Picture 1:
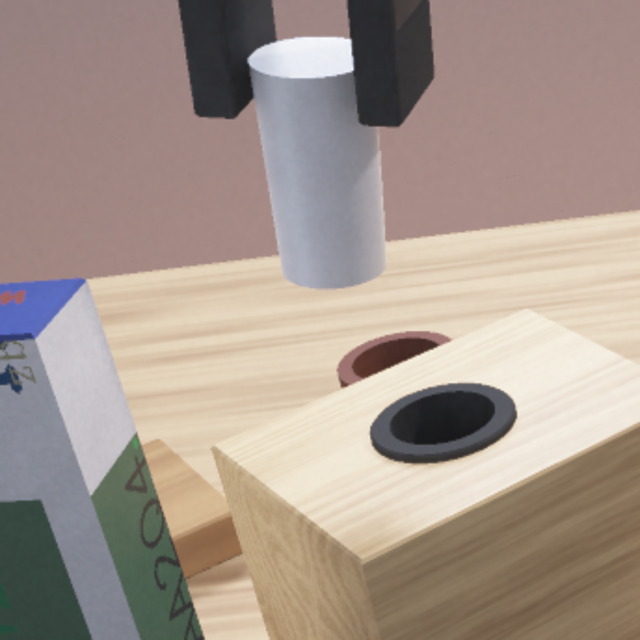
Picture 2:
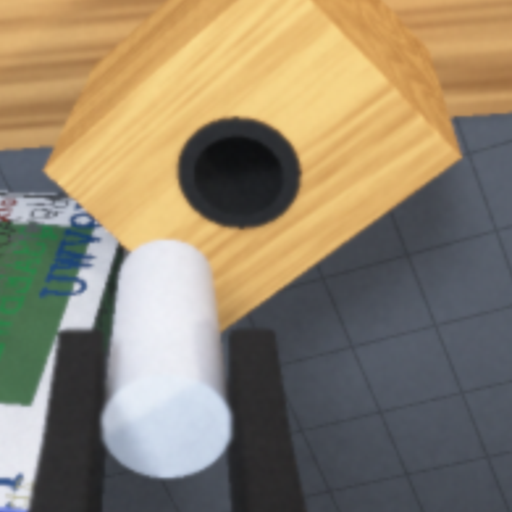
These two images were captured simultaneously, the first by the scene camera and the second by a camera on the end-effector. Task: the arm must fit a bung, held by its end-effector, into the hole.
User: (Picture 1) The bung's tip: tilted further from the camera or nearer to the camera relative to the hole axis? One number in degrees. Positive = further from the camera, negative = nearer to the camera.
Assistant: 3
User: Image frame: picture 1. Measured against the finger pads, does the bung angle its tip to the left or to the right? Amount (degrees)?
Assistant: 0 deg
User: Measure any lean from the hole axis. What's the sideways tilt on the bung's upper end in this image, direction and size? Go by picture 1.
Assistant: Right, 7°
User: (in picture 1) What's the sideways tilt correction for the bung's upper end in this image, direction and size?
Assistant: Left, 7°
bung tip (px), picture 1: x=334, y=266
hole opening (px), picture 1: x=442, y=417
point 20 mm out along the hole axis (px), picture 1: x=416, y=304
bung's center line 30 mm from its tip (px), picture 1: x=313, y=73
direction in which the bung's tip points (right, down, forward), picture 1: [-0.02, 0.86, 0.52]
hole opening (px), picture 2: x=238, y=176
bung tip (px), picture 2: x=166, y=280
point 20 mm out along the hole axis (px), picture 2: x=231, y=235
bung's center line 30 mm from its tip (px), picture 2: x=166, y=414
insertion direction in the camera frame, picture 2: [0.13, -0.36, 0.93]
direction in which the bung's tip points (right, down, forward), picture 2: [0.00, -0.36, 0.93]
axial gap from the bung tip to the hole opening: 29 mm
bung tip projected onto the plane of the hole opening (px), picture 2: x=185, y=189
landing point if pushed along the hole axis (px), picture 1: x=375, y=431
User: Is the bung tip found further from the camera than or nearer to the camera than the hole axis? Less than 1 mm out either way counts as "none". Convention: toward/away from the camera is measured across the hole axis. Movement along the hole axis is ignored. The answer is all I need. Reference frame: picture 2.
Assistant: further
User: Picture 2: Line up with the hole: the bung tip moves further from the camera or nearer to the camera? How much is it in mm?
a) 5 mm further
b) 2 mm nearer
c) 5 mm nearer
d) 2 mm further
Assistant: c
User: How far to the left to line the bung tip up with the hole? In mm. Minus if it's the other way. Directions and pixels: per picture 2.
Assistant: -9
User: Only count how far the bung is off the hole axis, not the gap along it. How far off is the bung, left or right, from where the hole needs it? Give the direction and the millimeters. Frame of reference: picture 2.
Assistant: 9 mm left
